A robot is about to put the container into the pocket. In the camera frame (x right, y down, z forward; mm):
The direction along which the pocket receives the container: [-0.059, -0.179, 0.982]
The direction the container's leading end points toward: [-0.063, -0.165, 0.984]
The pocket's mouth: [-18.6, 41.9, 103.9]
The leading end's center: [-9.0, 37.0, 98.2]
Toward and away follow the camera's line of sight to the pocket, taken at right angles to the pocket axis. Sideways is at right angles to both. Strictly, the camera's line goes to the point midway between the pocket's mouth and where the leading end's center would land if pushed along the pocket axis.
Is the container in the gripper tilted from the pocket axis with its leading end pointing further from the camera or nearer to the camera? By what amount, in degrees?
1° further

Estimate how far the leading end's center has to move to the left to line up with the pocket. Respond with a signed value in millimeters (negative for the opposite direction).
8.4

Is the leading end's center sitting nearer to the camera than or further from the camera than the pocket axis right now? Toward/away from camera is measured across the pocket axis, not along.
nearer
